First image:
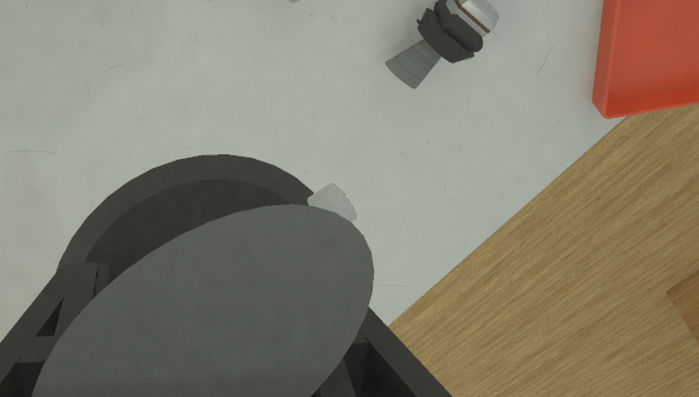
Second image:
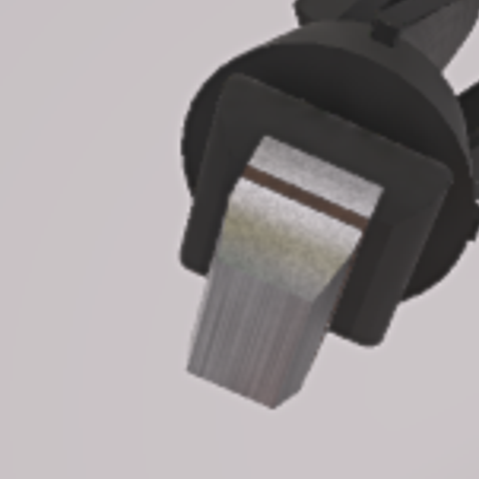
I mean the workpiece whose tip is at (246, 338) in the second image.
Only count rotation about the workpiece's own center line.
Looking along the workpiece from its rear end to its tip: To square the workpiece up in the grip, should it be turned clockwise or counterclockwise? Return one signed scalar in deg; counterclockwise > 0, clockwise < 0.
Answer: -30.2
